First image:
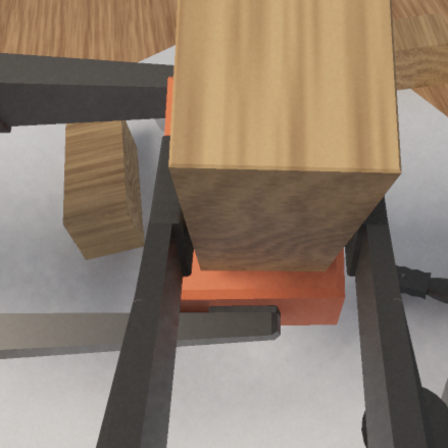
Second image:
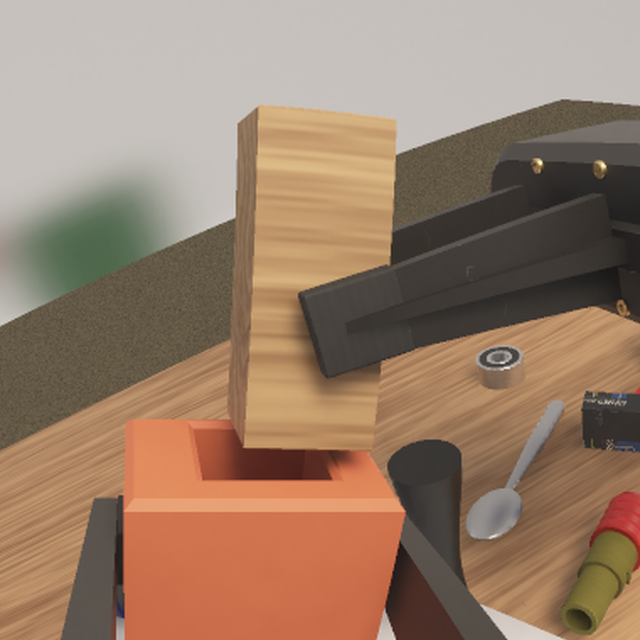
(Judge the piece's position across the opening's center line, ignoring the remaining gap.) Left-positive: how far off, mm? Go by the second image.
-9.2 mm

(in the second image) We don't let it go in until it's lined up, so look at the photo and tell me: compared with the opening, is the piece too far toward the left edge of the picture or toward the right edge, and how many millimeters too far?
Toward the right edge, 9.2 mm

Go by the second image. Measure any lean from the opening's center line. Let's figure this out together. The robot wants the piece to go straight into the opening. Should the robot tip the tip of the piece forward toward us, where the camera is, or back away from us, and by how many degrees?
Back away from us, 7 degrees.

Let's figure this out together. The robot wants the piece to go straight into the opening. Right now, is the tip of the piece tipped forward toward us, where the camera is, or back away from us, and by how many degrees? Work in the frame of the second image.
Forward toward us, 7 degrees.

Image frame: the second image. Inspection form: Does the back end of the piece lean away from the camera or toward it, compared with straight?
The back end leans 7° away from the camera.

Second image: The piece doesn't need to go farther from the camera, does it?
No, it doesn't.
